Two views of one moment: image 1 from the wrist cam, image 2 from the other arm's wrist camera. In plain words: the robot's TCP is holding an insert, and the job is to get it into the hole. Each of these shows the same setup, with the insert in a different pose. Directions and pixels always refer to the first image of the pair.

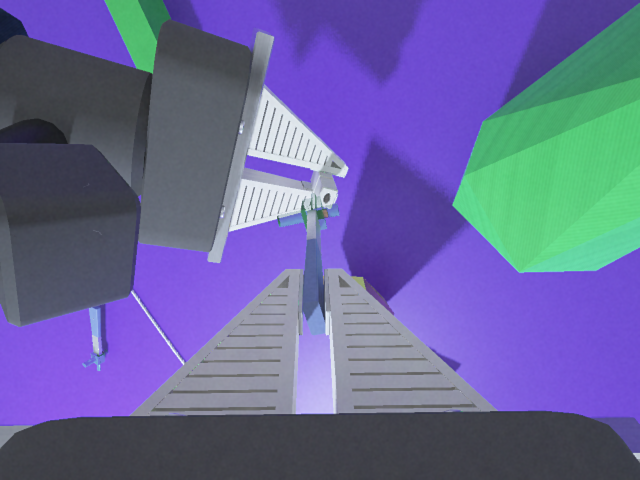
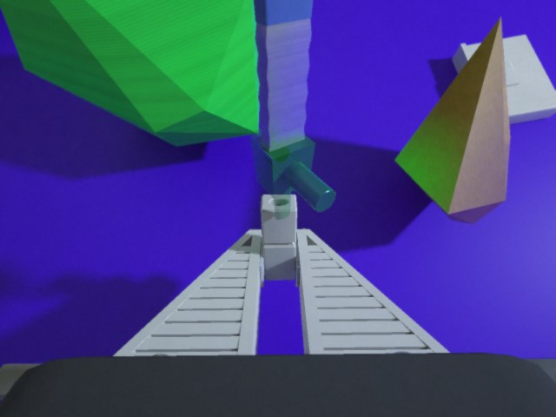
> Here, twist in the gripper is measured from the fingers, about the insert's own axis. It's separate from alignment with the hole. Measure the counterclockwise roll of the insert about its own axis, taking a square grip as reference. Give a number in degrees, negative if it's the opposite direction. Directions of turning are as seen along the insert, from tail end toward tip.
13.4
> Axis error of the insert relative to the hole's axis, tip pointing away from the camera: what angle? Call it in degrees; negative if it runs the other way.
2.8
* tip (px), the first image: [313, 196]

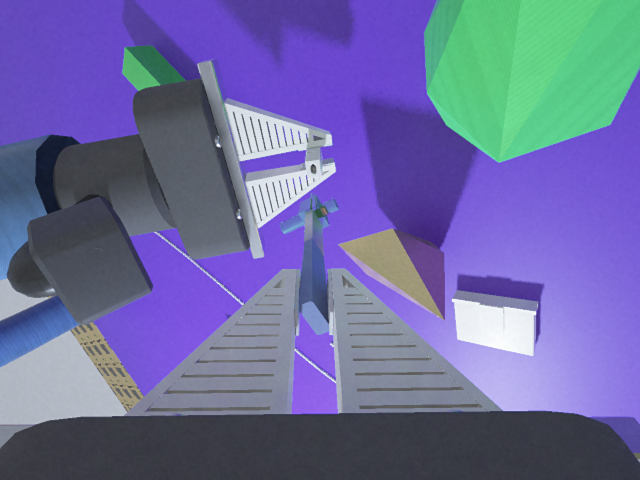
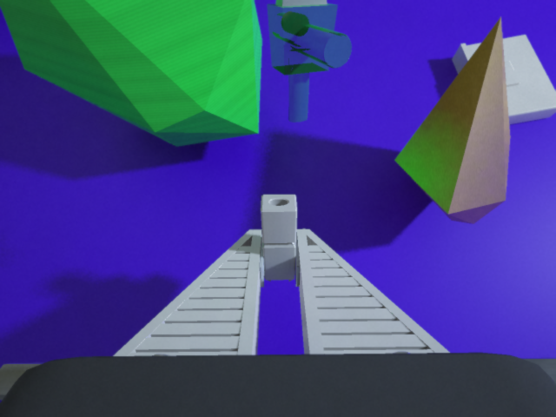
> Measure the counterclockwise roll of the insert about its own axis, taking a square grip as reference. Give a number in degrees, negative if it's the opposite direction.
28.0
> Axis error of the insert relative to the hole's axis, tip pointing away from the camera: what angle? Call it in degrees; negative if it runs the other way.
0.3
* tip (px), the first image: [313, 196]

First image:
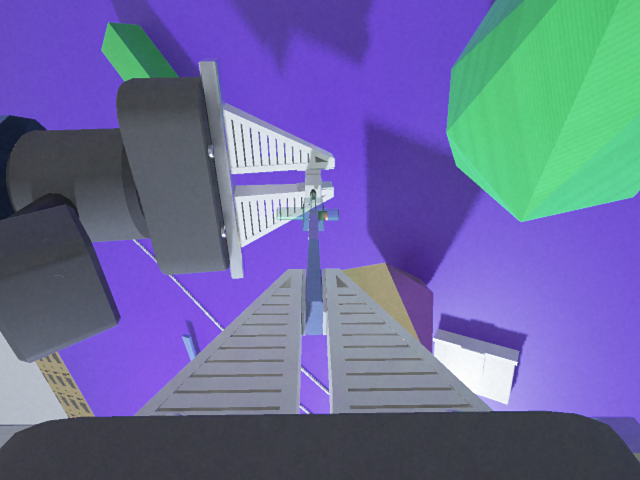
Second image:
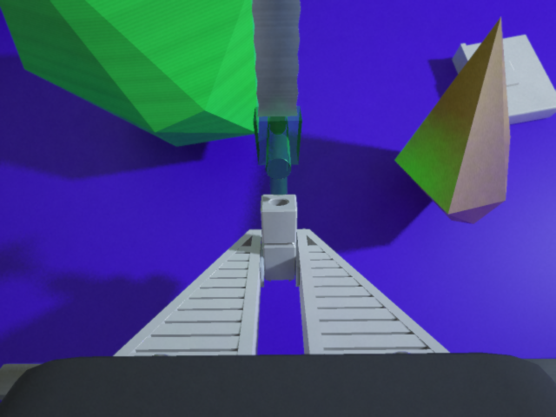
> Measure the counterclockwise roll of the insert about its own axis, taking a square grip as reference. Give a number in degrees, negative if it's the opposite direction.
0.0
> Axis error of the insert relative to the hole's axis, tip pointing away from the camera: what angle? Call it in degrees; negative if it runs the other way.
0.0
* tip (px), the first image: [313, 196]

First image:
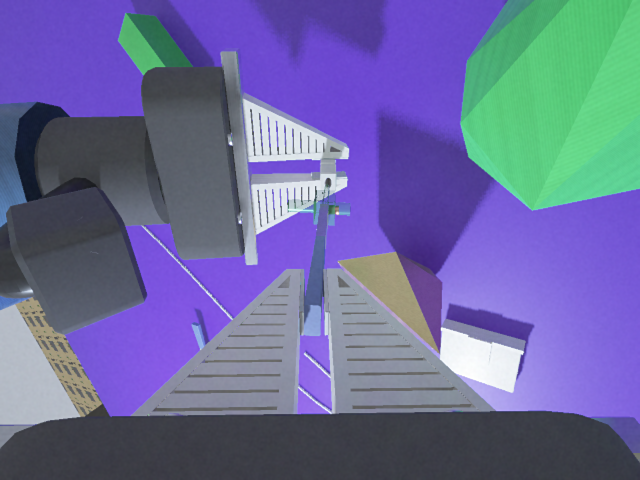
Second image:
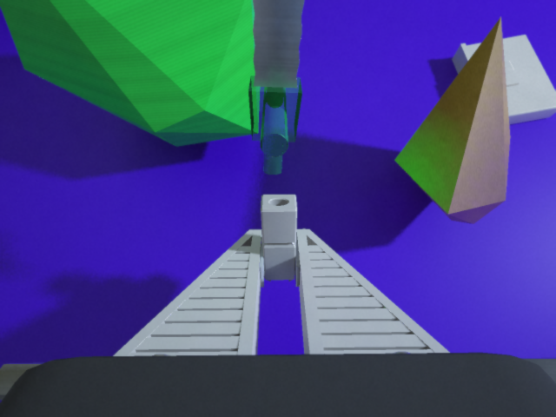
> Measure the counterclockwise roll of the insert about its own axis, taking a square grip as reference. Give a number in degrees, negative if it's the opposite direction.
-0.5
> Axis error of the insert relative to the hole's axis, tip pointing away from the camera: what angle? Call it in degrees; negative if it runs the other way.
-2.8
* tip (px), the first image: [327, 188]

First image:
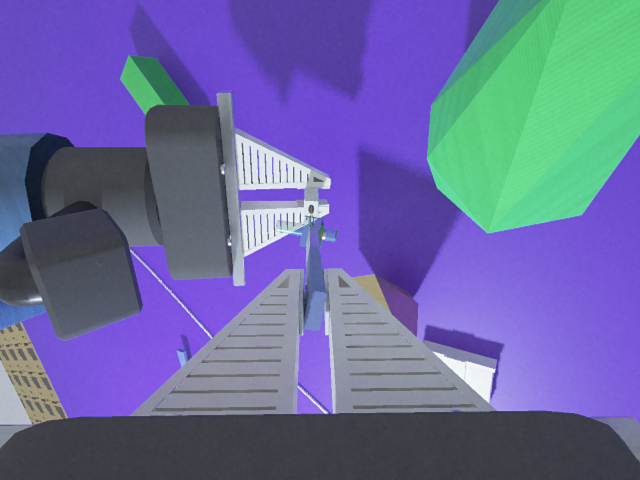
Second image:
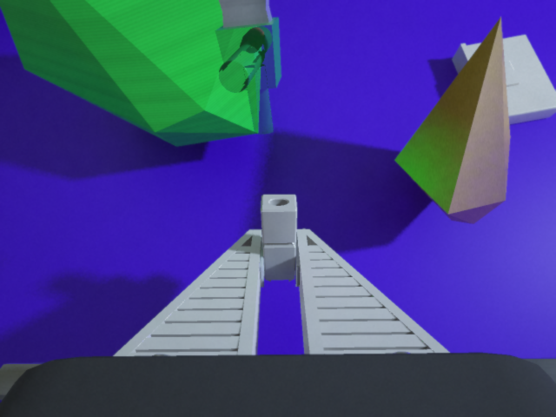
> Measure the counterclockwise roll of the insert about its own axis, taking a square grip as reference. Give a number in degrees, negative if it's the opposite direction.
-10.3
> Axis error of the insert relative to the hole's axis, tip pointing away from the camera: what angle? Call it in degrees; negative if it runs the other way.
5.6
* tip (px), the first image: [311, 219]
